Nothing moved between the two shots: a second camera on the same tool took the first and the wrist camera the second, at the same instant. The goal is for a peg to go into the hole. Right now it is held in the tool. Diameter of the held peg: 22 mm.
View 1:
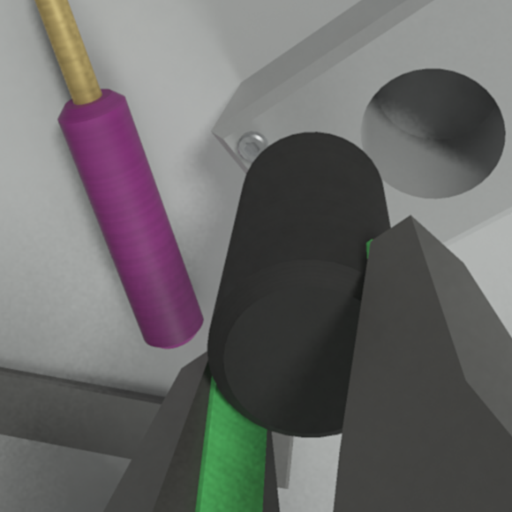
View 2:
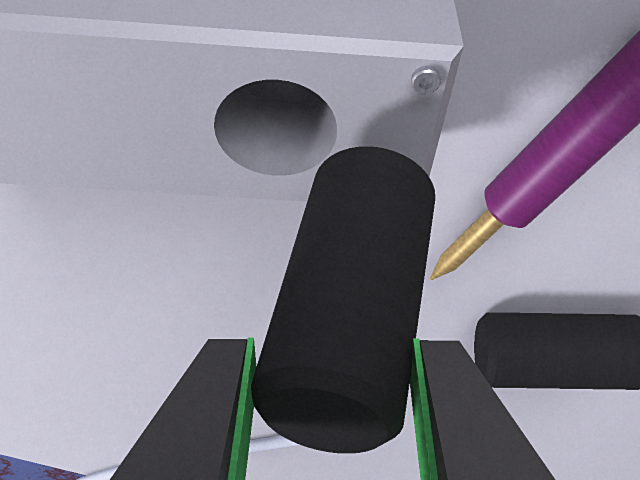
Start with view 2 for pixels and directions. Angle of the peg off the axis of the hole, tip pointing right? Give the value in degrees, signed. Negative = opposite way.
11.1

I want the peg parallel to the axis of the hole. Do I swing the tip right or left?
left

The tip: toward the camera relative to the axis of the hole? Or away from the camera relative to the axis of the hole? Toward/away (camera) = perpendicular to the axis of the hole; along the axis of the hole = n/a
away
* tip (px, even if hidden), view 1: (313, 195)
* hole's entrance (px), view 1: (432, 135)
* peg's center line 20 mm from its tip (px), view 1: (311, 250)
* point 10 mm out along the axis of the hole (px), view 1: (429, 164)
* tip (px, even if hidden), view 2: (375, 186)
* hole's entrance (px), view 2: (275, 130)
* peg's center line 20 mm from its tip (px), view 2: (356, 270)
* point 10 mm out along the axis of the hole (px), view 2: (272, 168)
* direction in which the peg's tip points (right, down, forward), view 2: [0.20, -0.74, 0.64]
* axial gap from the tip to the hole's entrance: 8 mm
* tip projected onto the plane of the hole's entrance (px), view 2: (373, 155)
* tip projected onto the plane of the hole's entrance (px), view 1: (321, 171)

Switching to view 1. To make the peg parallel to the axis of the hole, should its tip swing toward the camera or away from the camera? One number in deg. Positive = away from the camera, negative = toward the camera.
-8.5

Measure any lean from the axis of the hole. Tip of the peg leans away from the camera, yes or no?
Yes
